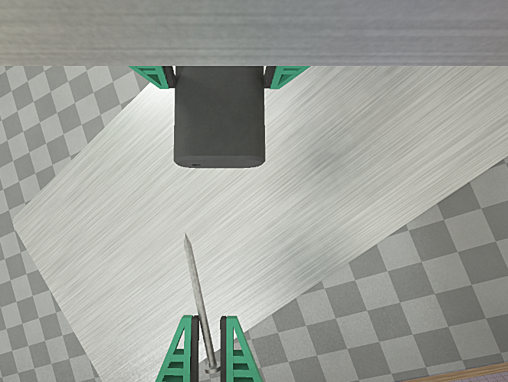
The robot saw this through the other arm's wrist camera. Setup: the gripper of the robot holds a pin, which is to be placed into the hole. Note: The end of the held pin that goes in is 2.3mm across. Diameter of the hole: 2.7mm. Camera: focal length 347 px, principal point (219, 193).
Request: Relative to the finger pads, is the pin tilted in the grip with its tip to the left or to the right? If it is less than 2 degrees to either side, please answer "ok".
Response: left
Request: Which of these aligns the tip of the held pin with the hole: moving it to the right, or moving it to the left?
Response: right
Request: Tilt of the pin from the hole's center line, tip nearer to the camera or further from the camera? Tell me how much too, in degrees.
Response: nearer, 2 degrees
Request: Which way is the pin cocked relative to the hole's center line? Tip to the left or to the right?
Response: left
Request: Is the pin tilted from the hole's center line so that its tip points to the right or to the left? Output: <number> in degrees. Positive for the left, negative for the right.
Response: 13
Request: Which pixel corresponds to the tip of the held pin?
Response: (185, 233)
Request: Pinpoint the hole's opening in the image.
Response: (196, 165)
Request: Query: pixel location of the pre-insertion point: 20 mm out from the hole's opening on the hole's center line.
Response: (195, 234)
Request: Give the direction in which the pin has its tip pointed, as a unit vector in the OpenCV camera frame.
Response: [-0.22, -0.97, 0.08]
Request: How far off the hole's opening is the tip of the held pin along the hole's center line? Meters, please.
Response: 0.020 m
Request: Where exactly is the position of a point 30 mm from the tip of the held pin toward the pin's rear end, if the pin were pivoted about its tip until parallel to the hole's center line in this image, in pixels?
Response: (183, 343)
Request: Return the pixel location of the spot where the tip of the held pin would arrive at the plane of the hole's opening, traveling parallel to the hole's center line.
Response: (185, 165)
